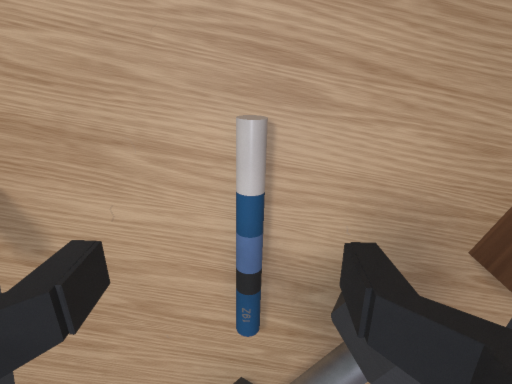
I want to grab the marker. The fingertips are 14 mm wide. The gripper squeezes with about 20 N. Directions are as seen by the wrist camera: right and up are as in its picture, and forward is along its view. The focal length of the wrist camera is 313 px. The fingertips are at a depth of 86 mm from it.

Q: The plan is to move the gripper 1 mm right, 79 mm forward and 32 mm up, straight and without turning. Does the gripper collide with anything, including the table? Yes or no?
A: No

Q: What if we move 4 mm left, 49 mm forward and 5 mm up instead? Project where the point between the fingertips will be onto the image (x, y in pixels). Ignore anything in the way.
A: (225, 225)
